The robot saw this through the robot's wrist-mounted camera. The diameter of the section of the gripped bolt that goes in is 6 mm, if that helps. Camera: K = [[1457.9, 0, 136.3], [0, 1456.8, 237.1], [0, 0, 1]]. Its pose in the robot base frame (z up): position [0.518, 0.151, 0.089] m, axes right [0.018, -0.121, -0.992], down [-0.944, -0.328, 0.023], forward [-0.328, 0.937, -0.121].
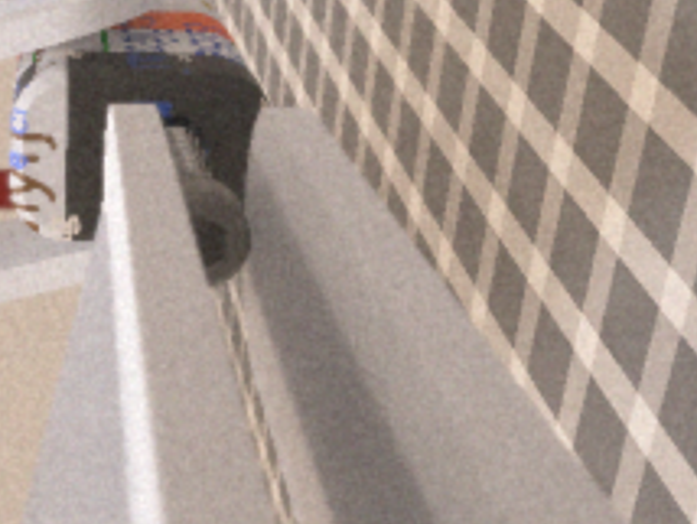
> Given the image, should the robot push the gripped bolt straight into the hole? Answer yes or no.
Yes. It's lined up and straight, so guide it straight in.
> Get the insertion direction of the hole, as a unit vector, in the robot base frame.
[0.00, 1.00, -0.07]
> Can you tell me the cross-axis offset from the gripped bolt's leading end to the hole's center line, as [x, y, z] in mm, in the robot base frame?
[-0.1, 0.0, 0.0]
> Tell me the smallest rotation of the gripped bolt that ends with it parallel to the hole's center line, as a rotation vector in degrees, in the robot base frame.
[0, 0, 0]
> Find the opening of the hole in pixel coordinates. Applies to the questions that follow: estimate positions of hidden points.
[173, 149]
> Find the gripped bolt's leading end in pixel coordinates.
[173, 151]
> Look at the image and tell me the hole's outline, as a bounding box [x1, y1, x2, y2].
[139, 116, 207, 181]
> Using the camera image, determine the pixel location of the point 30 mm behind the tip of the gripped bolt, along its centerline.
[199, 242]
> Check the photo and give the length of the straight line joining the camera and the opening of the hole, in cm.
15.9 cm
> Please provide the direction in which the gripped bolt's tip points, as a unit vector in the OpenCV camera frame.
[-0.05, -0.32, 0.94]
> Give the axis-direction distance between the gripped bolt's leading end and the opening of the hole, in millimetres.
1.1 mm
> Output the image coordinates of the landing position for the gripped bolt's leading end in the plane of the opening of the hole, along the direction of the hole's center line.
[173, 148]
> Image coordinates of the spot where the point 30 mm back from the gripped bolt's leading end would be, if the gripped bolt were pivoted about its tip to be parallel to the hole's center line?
[199, 244]
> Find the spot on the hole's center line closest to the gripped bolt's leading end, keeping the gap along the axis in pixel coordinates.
[174, 152]
